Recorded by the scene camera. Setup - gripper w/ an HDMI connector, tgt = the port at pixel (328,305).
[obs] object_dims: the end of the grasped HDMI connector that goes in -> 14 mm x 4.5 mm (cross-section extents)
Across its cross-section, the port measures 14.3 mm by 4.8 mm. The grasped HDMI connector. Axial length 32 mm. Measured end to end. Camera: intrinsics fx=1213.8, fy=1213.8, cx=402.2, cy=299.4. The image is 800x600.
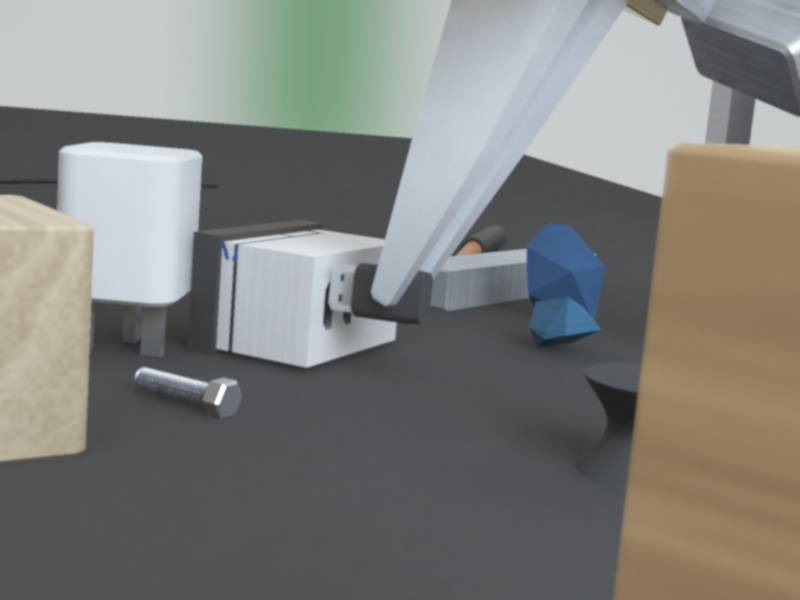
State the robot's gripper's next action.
Swing the HDMI connector's back end 4.8° away from the camera, pivoting on its tip. Roll it 7.4° counterclockwise, as seen from its back end. Shift the HDMI connector 6.0 mm down in the image and 1.6 mm away from the camera. Then slide it straight in.
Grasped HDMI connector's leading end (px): (333, 286)
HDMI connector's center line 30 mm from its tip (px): (418, 297)
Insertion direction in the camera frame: [-0.88, -0.15, 0.44]
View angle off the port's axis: 60.3°
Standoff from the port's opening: 1.6 mm
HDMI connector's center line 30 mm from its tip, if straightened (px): (421, 301)
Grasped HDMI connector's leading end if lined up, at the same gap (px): (332, 306)
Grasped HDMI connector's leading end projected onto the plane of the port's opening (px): (329, 285)
